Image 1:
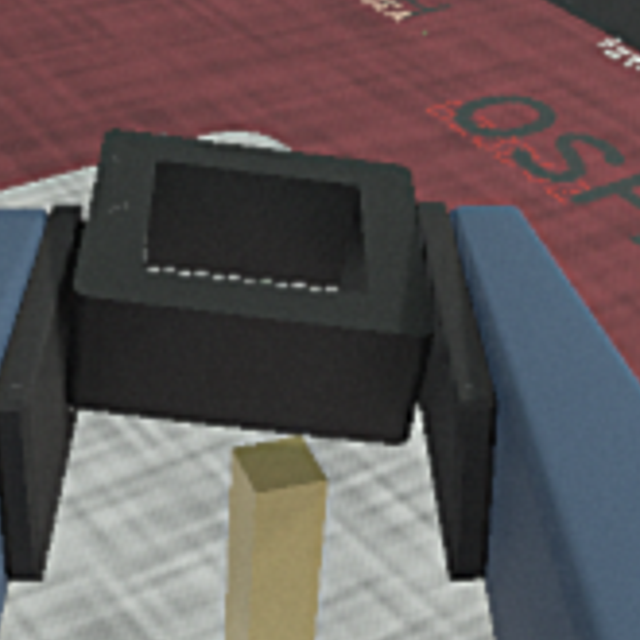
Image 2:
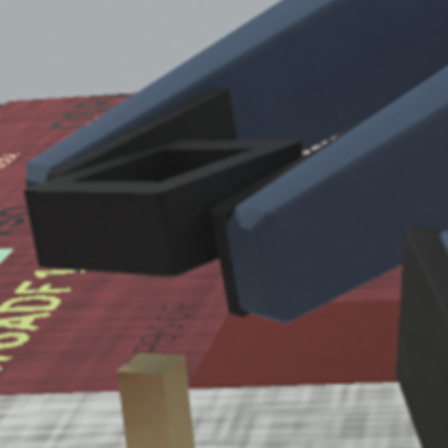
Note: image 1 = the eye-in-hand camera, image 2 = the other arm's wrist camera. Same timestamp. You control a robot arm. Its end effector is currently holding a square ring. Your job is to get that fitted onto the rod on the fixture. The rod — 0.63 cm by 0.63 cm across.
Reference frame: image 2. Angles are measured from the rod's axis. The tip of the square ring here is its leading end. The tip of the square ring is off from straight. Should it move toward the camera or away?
away

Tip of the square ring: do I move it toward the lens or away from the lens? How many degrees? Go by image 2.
Away from the lens, 3°

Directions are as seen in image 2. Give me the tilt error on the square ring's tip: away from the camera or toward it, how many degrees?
Toward the camera, 3°

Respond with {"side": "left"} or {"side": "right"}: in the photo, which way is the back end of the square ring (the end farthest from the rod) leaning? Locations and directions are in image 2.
{"side": "left"}

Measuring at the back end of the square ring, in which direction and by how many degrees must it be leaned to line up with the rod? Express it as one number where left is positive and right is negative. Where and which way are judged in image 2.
-4°

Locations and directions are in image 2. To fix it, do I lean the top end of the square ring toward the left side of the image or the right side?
Right side

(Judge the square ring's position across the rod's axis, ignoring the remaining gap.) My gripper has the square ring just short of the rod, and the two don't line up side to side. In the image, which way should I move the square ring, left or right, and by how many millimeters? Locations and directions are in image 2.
Left, 4.7 mm

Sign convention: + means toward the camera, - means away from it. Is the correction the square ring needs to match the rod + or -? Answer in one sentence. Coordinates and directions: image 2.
The correction is -.

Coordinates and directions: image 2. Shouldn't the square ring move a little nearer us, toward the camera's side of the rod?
No
